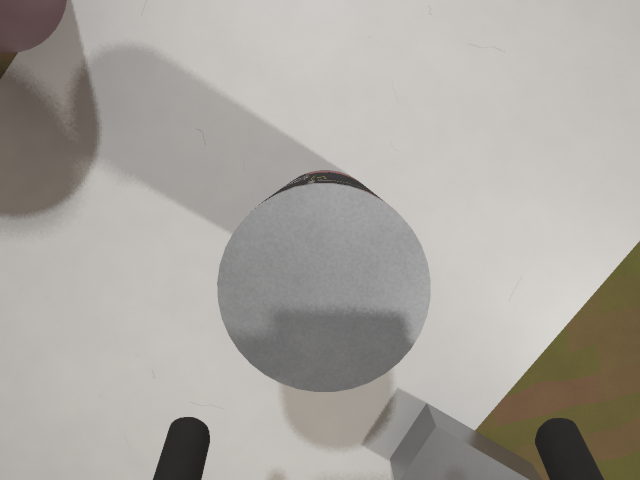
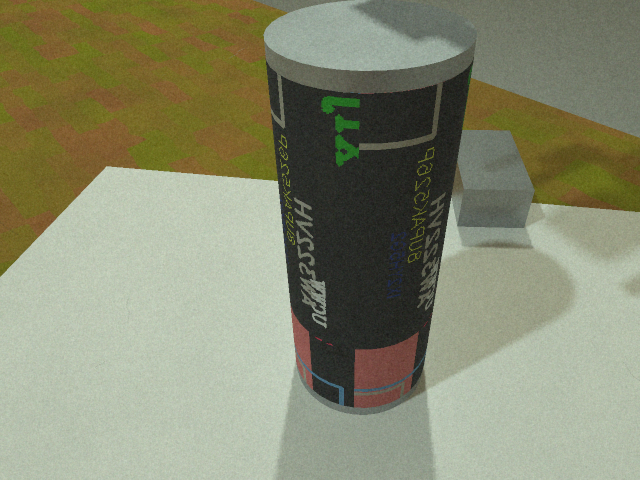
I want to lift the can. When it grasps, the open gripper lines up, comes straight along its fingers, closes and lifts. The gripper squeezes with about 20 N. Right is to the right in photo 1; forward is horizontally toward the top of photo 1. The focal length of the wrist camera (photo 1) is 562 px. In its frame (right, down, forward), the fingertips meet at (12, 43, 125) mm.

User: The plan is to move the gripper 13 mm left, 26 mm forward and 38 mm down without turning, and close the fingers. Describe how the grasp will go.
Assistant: It's held firmly, and lifts cleanly.

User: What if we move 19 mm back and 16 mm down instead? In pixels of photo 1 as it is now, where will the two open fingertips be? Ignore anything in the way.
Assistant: (225, 471) and (507, 472)

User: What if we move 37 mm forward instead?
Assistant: (205, 267) and (543, 267)
